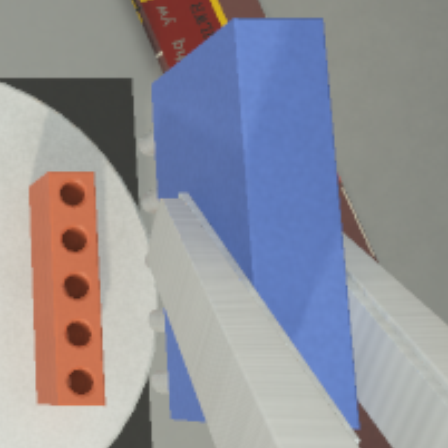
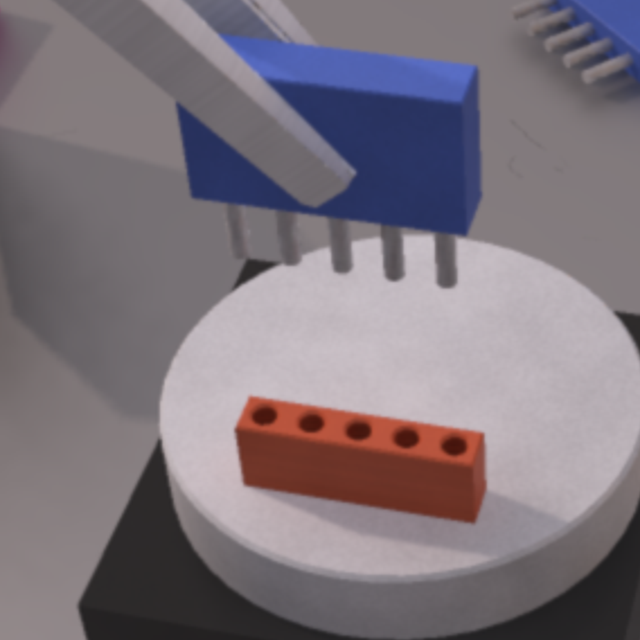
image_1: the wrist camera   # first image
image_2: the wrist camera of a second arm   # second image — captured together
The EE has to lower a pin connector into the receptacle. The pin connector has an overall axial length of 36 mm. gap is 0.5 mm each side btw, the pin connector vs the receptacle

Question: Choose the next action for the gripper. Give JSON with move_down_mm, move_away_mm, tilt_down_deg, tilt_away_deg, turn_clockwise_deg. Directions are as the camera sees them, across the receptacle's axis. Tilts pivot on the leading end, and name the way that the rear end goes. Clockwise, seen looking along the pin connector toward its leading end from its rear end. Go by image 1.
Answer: {"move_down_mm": -0.1, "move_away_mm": -0.1, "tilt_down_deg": 0, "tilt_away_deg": 0, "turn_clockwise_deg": 0}
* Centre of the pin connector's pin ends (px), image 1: [156, 260]
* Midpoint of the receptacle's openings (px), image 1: [77, 286]
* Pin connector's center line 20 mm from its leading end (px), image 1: [222, 239]
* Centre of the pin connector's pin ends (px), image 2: [342, 266]
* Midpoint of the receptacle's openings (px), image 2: [359, 429]
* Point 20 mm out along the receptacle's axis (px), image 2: [350, 338]
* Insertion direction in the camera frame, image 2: [0.02, 0.70, 0.71]
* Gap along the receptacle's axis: 35 mm
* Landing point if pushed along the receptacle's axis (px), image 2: [358, 429]
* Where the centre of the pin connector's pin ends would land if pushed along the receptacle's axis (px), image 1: [78, 286]
